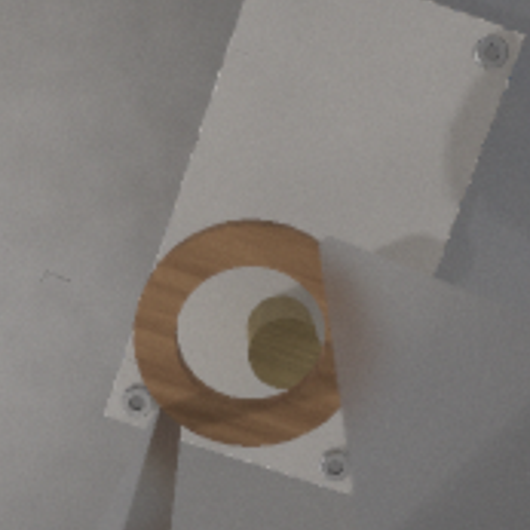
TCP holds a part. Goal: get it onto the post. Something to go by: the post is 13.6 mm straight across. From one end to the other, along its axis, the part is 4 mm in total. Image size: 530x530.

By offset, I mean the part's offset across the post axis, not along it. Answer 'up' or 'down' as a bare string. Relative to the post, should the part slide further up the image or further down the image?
down

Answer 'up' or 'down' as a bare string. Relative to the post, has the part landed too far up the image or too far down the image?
up

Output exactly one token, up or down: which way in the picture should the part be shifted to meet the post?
down

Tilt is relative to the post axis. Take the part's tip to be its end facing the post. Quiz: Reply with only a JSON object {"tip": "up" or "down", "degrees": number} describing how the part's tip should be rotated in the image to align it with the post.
{"tip": "down", "degrees": 5}

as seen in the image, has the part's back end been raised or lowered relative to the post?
it's been lowered.

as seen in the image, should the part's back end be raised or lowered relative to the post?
it should be raised.

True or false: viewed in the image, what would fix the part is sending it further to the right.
True

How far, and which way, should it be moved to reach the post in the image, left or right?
6.6 mm right

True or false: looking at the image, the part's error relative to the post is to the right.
False
